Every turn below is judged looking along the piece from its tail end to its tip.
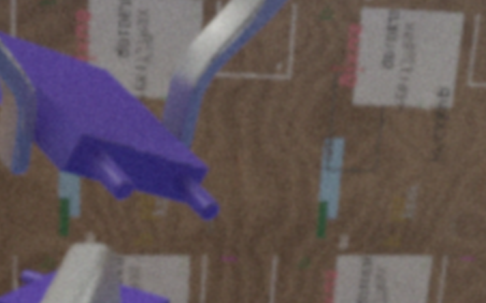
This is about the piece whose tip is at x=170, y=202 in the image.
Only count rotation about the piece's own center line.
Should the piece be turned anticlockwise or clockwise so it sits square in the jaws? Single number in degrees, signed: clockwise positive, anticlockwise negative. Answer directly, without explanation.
22
